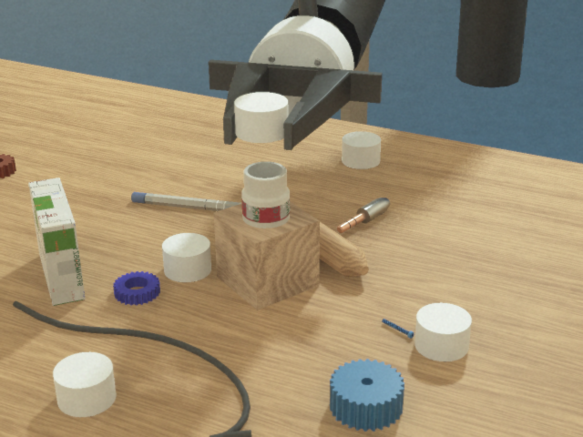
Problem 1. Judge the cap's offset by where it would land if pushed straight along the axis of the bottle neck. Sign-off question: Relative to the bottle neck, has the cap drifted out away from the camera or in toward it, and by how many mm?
In toward the camera, 5 mm
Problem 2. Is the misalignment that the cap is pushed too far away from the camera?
No
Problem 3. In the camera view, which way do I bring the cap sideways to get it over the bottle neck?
To the right
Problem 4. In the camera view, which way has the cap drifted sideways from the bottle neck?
To the left
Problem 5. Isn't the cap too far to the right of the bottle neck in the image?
No
